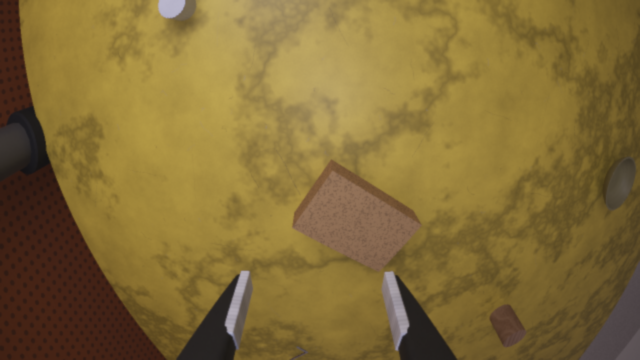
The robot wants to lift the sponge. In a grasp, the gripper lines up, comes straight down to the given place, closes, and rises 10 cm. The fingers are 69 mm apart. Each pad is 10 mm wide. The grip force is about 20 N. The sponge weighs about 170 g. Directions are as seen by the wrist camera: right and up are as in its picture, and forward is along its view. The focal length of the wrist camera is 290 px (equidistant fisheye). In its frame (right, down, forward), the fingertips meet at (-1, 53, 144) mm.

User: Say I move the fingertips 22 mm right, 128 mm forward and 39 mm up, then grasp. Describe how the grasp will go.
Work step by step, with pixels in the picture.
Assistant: Open fingertips: (304, 194) and (377, 194)
Their height above the table: 14 mm
Way in: a finger hits the sponge at (380, 207).
Answer: A finger hits the sponge on the way in.

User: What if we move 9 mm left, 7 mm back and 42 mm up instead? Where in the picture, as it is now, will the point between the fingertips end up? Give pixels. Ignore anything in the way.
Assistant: (297, 202)

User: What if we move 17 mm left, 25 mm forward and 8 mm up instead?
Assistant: (288, 255)

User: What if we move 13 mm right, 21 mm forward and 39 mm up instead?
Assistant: (340, 204)
